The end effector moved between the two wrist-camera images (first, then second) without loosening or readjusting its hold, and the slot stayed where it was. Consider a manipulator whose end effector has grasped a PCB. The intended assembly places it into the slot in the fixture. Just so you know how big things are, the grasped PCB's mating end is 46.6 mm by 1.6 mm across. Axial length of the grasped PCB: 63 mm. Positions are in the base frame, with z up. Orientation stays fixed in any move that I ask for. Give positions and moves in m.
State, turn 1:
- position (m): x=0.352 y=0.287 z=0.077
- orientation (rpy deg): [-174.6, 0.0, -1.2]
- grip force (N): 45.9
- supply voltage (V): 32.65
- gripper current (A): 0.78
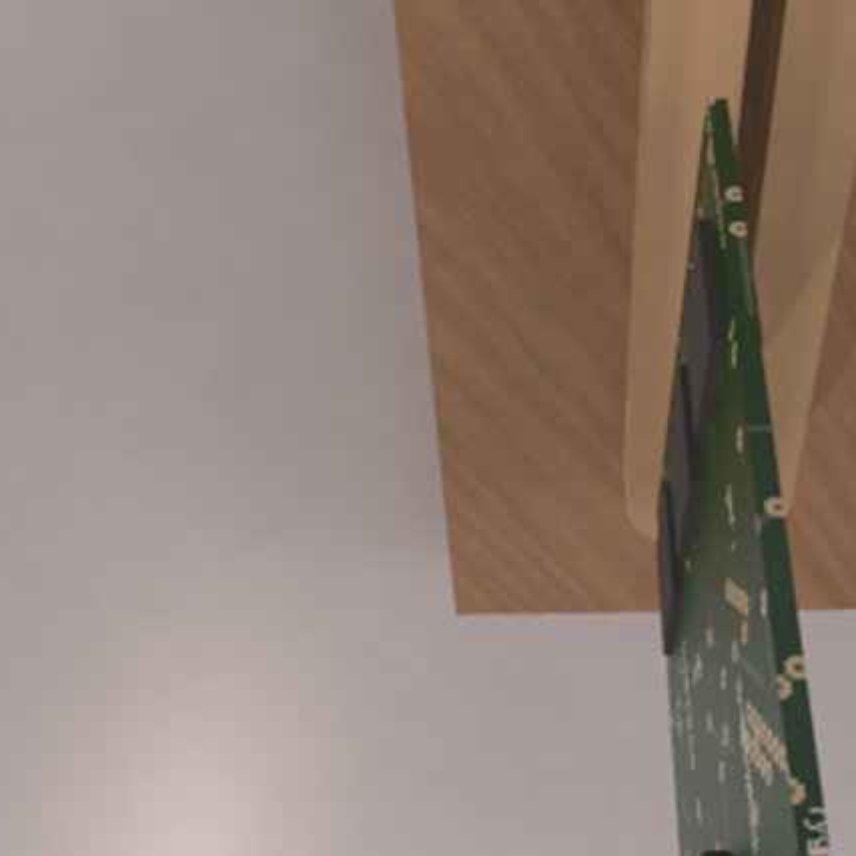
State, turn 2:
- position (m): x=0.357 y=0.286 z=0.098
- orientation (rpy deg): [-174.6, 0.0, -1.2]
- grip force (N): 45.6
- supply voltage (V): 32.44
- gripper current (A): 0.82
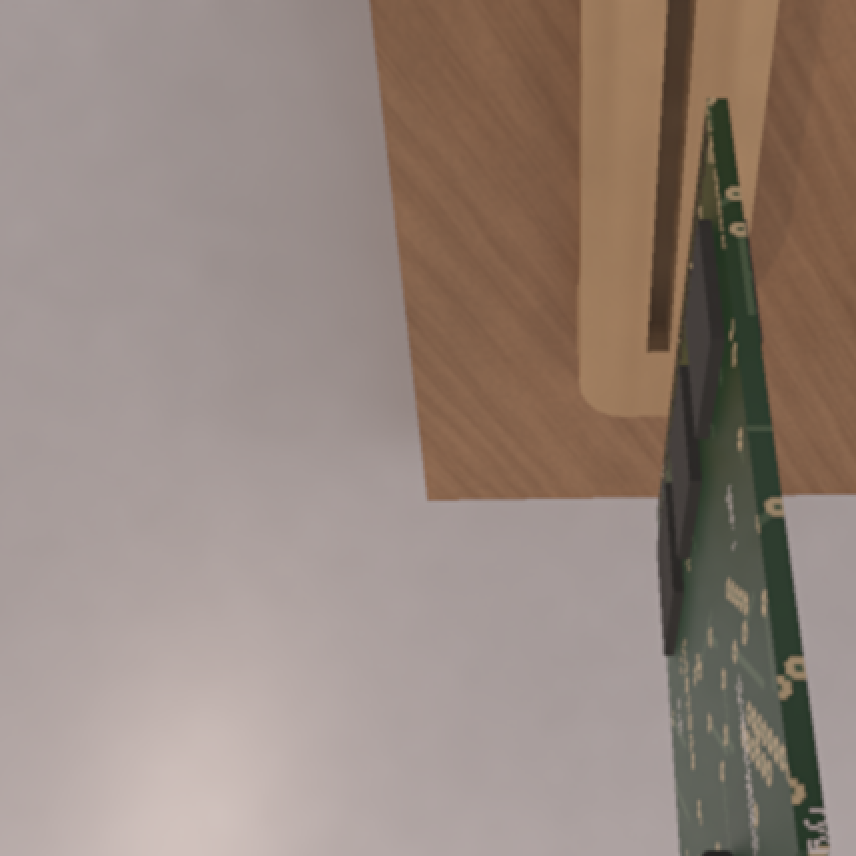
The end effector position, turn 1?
x=0.352 y=0.287 z=0.077

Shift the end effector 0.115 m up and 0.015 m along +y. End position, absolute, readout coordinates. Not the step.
x=0.357 y=0.301 z=0.213

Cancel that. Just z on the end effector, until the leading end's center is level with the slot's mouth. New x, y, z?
x=0.357 y=0.286 z=0.074
